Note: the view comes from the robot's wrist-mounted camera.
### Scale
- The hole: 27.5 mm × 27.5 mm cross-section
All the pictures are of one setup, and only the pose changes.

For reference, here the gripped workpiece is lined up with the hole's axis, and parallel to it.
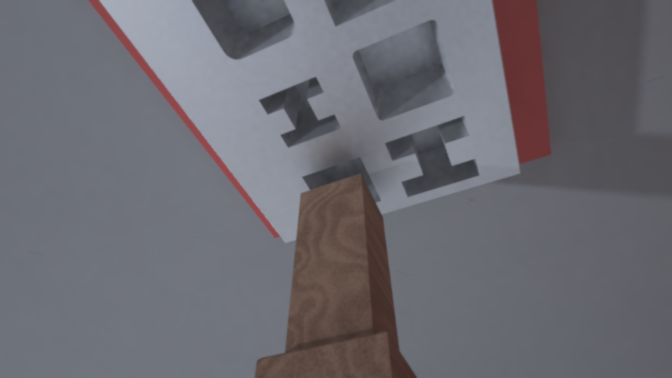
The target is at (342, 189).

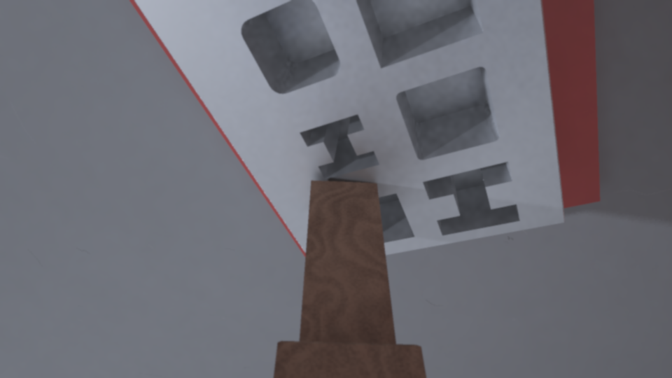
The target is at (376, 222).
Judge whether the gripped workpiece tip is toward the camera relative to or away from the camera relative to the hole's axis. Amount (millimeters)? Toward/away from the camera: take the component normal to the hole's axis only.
9.5 mm toward
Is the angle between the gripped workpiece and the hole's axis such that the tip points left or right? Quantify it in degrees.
7° left
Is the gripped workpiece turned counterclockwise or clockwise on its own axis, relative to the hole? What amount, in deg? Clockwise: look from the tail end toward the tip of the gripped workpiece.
27° clockwise
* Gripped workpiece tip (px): (341, 205)
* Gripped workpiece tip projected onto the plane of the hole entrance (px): (342, 203)
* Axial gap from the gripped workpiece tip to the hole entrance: 1.8 mm

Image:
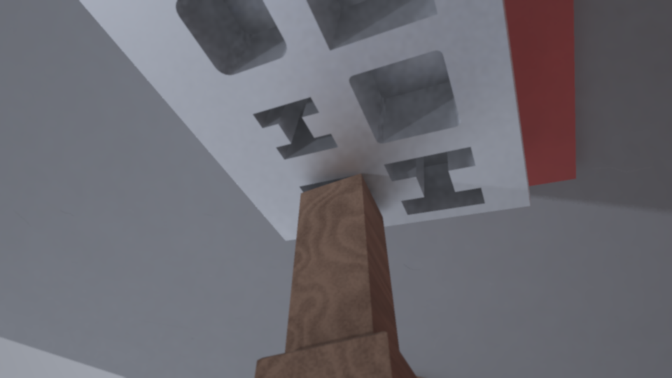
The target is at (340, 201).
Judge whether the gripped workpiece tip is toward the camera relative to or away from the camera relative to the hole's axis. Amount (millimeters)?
1.7 mm toward
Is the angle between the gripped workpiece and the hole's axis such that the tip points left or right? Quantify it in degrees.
7° left
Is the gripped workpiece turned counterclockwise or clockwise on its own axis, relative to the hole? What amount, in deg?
0°
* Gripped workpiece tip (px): (342, 205)
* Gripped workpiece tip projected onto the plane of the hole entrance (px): (343, 199)
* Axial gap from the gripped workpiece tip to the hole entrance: 3.5 mm

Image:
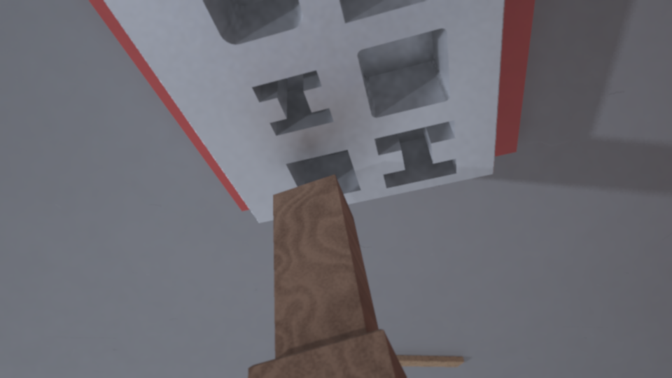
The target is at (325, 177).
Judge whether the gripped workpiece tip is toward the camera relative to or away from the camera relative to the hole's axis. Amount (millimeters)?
2.2 mm away
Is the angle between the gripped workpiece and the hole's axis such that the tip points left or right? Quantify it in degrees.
4° left
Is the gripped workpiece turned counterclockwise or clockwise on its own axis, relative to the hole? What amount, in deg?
3° counterclockwise
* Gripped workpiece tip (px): (314, 206)
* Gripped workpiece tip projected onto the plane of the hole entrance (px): (314, 181)
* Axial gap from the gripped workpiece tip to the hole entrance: 14.6 mm

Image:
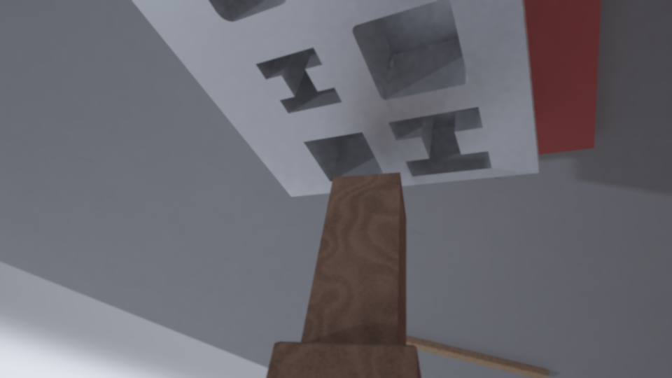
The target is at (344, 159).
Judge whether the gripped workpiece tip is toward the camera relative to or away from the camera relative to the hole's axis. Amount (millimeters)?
4.1 mm away
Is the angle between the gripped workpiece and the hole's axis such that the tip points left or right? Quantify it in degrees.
4° left
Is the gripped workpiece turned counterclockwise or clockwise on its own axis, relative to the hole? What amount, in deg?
11° clockwise
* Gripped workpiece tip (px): (370, 198)
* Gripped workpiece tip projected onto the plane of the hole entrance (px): (376, 172)
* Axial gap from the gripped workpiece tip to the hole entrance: 14.5 mm

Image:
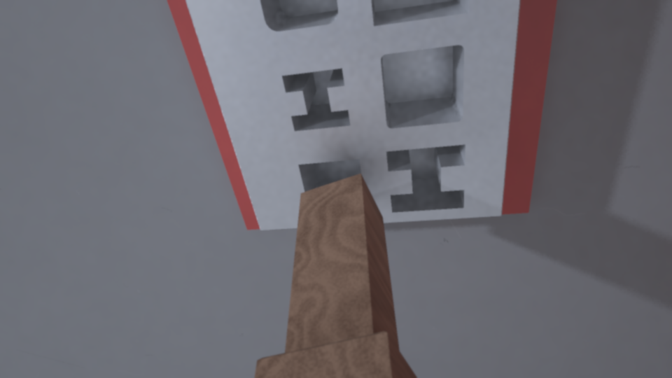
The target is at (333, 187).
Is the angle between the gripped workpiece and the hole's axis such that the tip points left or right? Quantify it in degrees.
6° left
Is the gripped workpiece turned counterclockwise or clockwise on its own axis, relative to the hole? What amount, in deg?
14° counterclockwise
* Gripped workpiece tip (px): (342, 205)
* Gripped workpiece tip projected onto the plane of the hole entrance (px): (345, 188)
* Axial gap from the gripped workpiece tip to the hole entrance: 13.0 mm

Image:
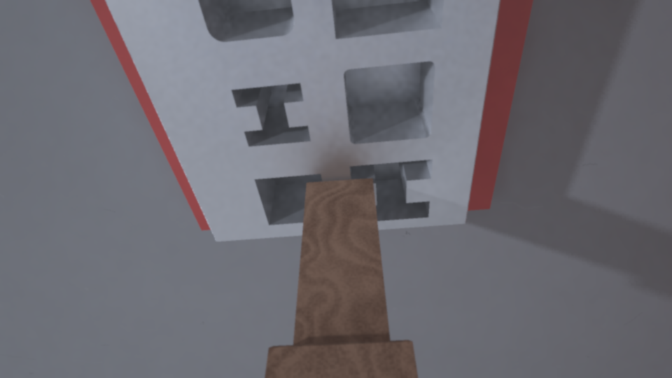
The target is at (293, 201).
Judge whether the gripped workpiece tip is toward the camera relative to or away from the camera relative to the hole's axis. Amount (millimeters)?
0.0 mm
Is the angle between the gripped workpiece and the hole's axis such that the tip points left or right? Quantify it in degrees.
0°
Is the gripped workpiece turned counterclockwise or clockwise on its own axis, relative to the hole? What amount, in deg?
1° clockwise
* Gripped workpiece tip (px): (342, 204)
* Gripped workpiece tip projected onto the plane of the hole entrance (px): (342, 203)
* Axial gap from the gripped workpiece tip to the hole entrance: 0.6 mm

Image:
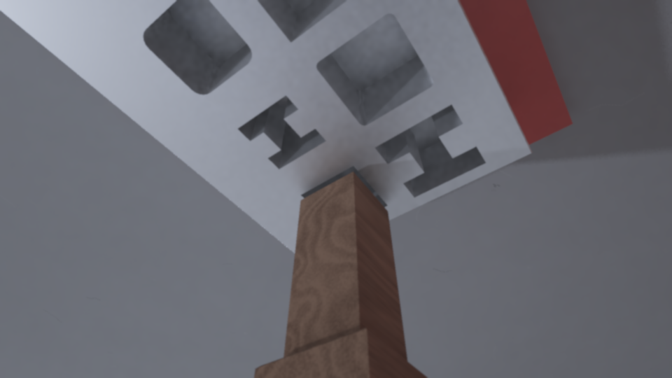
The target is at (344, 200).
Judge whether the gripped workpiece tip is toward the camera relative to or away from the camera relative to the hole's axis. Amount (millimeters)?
0.1 mm away
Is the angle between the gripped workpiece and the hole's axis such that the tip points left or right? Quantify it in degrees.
0°
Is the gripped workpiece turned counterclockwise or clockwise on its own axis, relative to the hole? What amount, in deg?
0°
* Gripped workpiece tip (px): (344, 205)
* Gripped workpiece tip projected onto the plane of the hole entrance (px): (344, 200)
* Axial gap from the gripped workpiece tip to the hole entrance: 3.4 mm
